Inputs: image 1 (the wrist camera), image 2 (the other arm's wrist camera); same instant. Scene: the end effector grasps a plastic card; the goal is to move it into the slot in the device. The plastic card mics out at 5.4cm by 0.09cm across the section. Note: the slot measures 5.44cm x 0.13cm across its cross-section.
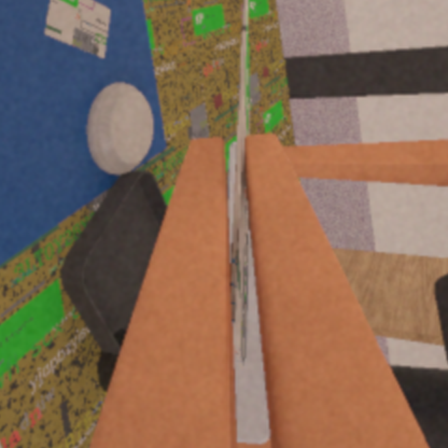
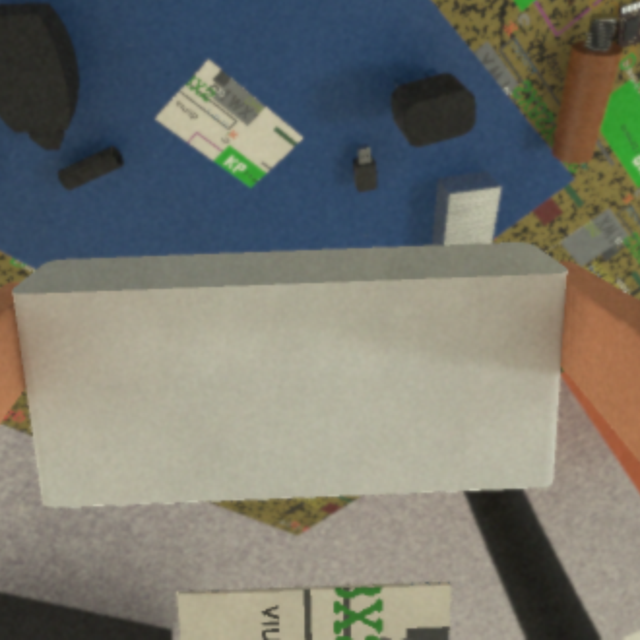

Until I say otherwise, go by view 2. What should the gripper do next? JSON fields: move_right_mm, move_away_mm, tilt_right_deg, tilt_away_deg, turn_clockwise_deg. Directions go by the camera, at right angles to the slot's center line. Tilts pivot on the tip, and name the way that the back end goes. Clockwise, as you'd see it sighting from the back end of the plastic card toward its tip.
{"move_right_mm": -3.8, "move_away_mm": 0.2, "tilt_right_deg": 0, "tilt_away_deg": 0, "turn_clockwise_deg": 0}
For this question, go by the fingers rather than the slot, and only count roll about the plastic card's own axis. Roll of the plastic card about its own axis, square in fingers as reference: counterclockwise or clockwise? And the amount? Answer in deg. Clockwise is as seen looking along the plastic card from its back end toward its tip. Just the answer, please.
Clockwise, 6 degrees
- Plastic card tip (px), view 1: x=245, y=257
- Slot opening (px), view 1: x=245, y=263
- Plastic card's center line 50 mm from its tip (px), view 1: x=243, y=201
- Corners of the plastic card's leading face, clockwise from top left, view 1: x=246, y=171, x=249, y=171, x=243, y=362, x=240, y=362
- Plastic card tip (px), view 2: x=314, y=587
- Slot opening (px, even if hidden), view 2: x=289, y=466
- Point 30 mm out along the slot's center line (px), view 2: x=295, y=599
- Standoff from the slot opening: 27.2 mm
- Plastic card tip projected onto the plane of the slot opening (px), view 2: x=310, y=466
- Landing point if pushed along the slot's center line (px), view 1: x=246, y=276
